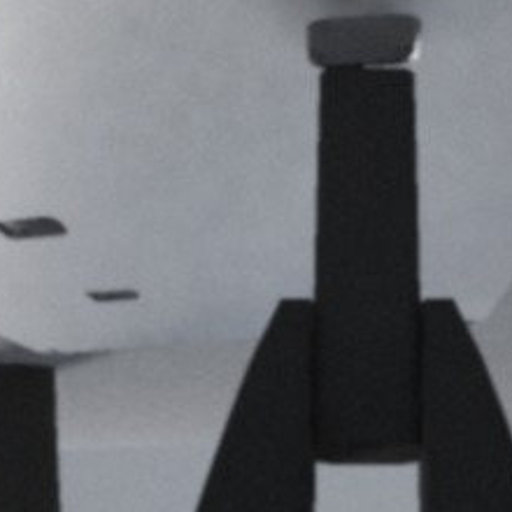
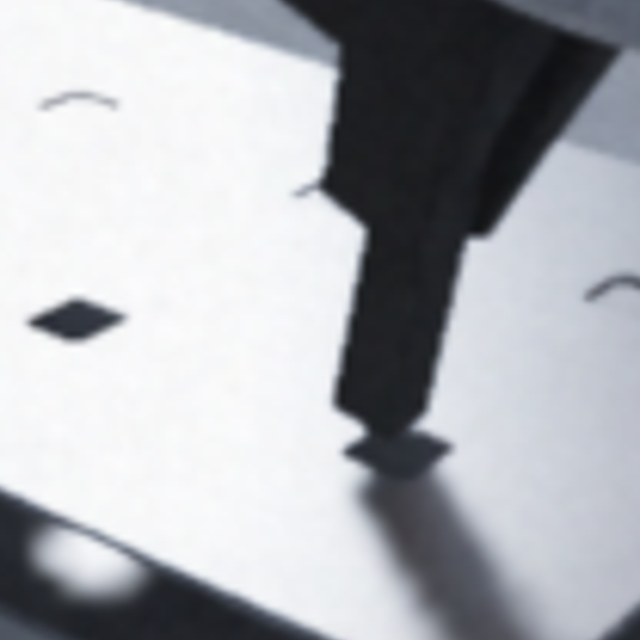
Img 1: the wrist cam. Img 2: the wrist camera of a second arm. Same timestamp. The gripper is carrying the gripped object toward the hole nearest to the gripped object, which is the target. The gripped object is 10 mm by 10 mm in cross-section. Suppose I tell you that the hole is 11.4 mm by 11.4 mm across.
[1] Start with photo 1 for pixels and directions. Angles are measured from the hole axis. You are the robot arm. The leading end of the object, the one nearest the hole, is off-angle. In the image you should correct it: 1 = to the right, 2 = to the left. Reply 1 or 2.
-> 2
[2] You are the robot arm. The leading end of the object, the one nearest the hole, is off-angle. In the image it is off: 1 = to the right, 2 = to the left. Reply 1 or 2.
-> 1
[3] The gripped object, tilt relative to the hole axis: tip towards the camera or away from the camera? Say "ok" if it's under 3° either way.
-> away
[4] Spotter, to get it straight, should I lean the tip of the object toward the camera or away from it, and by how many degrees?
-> Toward the camera, 9.9°
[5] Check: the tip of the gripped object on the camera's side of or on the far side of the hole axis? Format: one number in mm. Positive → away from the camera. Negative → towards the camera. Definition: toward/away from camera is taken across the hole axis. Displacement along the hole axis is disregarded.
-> 3.0
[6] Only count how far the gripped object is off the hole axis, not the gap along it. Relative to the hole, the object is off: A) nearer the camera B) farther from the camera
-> B
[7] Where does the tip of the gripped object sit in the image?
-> x=367, y=92
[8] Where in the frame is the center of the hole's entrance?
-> x=363, y=42
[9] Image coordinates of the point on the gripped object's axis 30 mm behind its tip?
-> x=367, y=359
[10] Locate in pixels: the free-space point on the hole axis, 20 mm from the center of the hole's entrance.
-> x=377, y=221
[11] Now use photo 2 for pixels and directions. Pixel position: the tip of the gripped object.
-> x=378, y=411
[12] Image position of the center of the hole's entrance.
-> x=397, y=449
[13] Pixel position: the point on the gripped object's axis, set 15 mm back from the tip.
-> x=400, y=310
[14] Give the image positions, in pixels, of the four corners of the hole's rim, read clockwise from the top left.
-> x=333, y=453, x=390, y=417, x=460, y=445, x=405, y=482
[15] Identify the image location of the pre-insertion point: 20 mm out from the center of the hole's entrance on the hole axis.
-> x=398, y=309
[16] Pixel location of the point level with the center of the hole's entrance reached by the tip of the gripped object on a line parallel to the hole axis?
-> x=378, y=442
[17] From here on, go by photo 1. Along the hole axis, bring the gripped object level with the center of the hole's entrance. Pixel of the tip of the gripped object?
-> x=364, y=54
